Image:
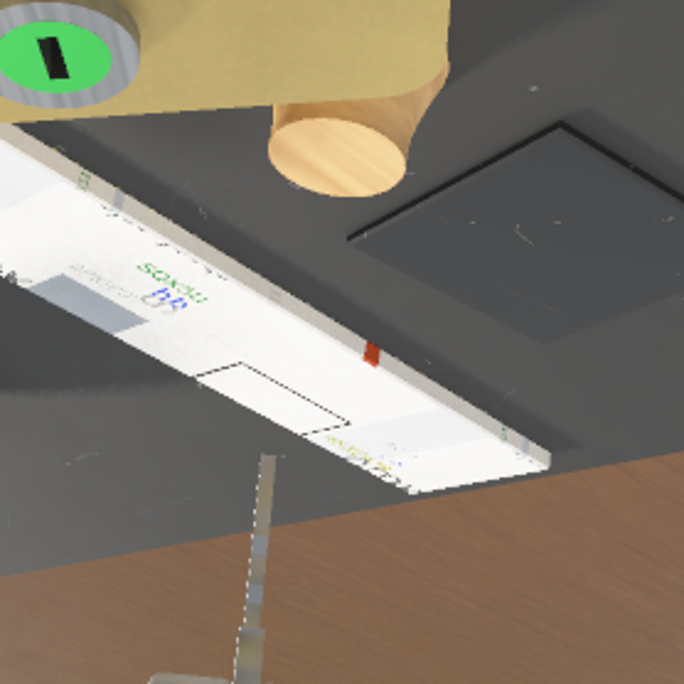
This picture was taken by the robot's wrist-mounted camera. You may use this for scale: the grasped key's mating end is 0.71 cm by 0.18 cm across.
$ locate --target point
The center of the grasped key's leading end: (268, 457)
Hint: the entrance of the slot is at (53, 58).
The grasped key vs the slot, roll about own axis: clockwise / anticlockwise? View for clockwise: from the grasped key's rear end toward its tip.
Clockwise
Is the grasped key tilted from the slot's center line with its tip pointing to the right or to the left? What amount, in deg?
Right, 8°
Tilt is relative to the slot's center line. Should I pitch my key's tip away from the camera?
Yes.
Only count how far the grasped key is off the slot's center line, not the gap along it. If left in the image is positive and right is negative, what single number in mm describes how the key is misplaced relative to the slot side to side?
-24.3 mm
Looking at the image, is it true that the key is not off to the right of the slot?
No
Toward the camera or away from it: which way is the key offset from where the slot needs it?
Away
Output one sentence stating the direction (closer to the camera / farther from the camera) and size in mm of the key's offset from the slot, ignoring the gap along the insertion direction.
The key is 27.6 mm farther from the camera.
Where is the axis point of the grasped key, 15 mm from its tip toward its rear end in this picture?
(256, 579)
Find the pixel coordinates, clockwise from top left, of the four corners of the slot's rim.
(36, 37), (57, 36), (70, 77), (49, 79)
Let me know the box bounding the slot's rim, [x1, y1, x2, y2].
[36, 36, 70, 79]
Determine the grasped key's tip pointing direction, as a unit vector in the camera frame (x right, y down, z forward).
[0.09, -0.94, 0.33]
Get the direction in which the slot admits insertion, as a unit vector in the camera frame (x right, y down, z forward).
[-0.05, -0.91, 0.42]
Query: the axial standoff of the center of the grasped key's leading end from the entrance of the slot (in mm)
37.9 mm
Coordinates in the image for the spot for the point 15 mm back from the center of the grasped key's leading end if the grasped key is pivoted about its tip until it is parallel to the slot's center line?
(273, 577)
